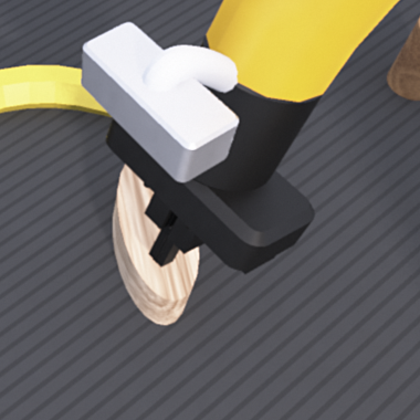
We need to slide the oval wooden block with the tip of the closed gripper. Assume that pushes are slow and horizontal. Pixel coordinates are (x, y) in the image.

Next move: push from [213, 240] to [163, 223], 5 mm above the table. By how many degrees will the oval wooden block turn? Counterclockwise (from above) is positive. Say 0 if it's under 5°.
21
